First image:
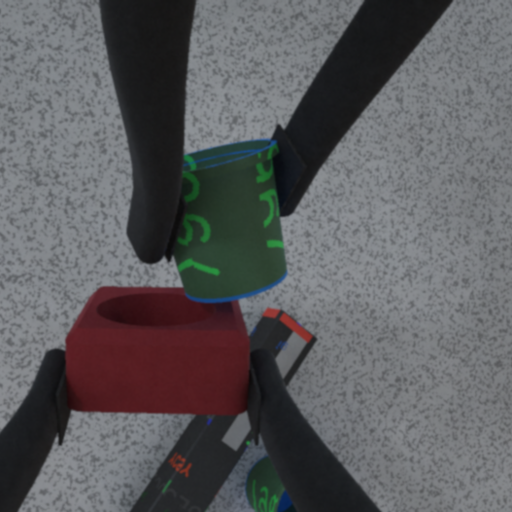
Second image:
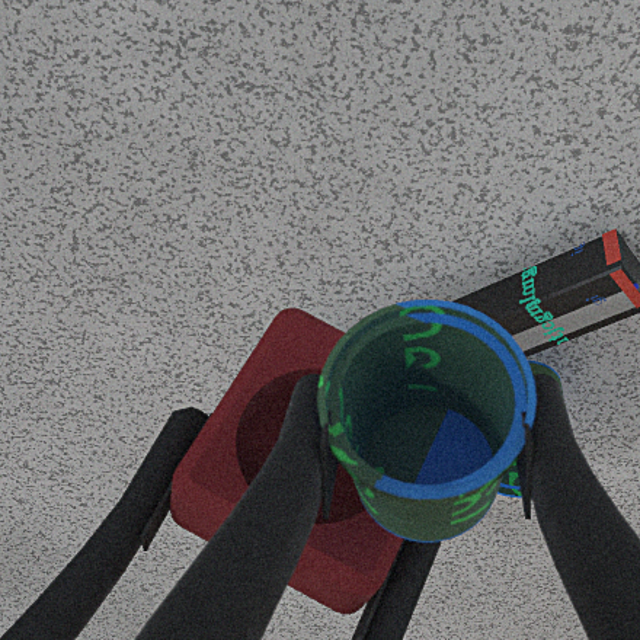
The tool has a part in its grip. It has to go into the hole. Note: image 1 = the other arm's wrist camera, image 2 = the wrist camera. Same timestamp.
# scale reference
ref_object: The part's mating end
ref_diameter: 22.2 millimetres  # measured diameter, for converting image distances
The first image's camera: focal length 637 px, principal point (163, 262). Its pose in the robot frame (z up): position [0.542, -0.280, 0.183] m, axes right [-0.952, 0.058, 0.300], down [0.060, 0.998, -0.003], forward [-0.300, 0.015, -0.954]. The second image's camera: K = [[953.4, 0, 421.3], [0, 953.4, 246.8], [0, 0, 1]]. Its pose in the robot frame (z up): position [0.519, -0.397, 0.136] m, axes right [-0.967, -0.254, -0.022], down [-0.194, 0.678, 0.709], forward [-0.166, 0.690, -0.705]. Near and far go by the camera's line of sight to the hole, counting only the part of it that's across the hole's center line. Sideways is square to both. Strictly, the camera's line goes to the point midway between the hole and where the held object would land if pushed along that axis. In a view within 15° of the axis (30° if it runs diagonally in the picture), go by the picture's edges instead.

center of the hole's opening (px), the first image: (156, 308)
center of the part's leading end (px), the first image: (235, 281)
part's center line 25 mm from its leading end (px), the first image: (209, 167)
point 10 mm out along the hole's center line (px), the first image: (156, 261)
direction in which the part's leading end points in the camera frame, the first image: [0.24, 0.93, 0.27]
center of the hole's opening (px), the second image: (317, 442)
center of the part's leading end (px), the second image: (427, 469)
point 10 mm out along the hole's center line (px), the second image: (328, 419)
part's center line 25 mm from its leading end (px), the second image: (426, 399)
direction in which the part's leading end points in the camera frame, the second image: [0.01, 0.56, 0.83]
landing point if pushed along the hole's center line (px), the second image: (419, 481)
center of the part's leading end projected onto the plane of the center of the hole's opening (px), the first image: (235, 306)

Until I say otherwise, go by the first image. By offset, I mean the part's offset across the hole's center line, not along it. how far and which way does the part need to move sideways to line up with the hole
16.8 mm left

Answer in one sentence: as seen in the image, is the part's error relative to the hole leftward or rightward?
Its error is rightward.
